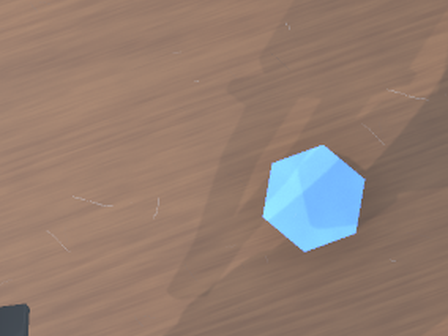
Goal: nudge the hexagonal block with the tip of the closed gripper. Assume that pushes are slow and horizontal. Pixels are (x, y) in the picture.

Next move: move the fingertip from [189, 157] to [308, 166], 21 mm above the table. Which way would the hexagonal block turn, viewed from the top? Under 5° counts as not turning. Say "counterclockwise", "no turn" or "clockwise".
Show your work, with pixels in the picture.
In the picture, it goes mostly right.
The center of mass is at [313, 198].
The push's line passes above the center of mass.
Pushing right, above the center of mass, turns it clockwise.
Answer: clockwise
